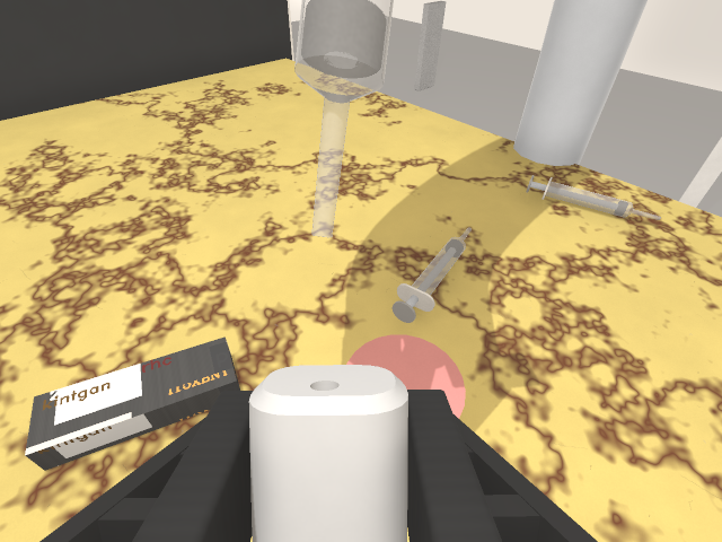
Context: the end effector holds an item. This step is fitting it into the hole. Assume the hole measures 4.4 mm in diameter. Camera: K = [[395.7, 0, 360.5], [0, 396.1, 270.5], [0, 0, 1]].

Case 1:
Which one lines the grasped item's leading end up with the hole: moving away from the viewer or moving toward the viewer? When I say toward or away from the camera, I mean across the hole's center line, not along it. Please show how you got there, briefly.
Tip at (321,236), hole at (324,385)
Gap along the axis ≈ 22.6 mm
Pushed straight in, it lands at (323,382)
Its miss has a component of 3.1 px away from the viewer
Scale that way ≈ 2.29 px/mm
Offset = 3.1 / 2.29 = 1.4 mm
Answer: toward

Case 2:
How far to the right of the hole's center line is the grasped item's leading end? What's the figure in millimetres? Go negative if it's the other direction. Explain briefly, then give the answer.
Tip at (321,236), hole at (324,385)
Gap along the axis ≈ 22.6 mm
Pushed straight in, it lands at (323,382)
Its miss has a component of 1.5 px to the left
Scale that way ≈ 6.52 px/mm
Offset = 1.5 / 6.52 = 0.2 mm
Answer: -0.2

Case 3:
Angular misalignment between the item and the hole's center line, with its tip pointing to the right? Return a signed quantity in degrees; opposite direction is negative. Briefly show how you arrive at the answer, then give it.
Tip at (321,236)
30 mm back along its center line: (344,33)
If it were straight, that would be at (319,30)
The difference has a component of 24.8 px to the right
At about 6.83 px/mm, that's 24.8 / 6.83 = 3.6 mm
Its back end leans asin(3.6 / 30) = 7° that way, so its tip points to the left
Answer: -7

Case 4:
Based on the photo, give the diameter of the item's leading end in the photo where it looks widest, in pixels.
20

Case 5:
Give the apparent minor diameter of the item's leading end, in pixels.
0

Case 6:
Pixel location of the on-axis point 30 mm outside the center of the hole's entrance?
(322,185)

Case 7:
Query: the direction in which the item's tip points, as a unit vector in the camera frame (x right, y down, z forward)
[-0.12, 0.99, 0.06]

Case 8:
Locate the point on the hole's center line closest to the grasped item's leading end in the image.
(323,236)
